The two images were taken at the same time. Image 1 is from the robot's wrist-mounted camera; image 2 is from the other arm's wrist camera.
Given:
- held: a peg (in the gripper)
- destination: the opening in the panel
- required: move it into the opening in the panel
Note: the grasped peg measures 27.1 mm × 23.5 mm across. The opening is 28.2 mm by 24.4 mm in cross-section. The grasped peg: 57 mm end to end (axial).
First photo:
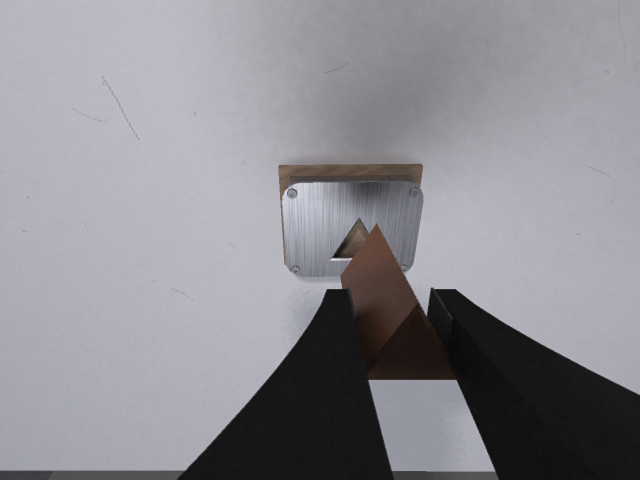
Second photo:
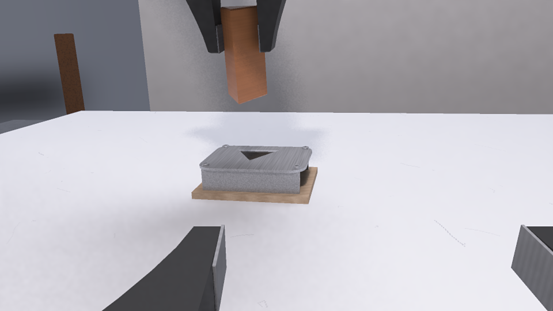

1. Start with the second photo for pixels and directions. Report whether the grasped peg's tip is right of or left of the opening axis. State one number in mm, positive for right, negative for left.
-5.6

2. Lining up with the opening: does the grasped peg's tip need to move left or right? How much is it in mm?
Right, 5.6 mm

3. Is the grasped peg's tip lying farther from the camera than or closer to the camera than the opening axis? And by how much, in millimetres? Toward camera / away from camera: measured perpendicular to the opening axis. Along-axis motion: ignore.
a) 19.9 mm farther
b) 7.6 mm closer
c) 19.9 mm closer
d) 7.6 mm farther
c

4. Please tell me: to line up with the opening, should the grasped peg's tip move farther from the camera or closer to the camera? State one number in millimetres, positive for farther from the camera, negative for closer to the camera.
19.9

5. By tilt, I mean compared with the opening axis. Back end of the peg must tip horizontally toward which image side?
Right

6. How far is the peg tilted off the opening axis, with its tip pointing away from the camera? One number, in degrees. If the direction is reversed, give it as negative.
7

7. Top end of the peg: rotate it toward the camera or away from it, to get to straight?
Away
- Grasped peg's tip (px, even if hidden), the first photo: [373, 258]
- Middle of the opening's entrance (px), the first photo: [357, 246]
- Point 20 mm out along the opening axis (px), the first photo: [362, 267]
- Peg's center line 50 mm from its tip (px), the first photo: [404, 339]
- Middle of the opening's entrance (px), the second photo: [255, 153]
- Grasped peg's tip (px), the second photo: [244, 98]
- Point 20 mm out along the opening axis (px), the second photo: [254, 126]
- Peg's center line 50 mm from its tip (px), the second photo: [238, 19]
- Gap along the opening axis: 43.6 mm
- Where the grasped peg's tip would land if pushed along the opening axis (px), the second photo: [247, 161]
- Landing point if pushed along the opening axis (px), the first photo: [360, 212]

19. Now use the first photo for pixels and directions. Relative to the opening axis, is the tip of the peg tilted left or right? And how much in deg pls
Left, 2 degrees

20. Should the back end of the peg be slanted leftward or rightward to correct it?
It should be slanted leftward.
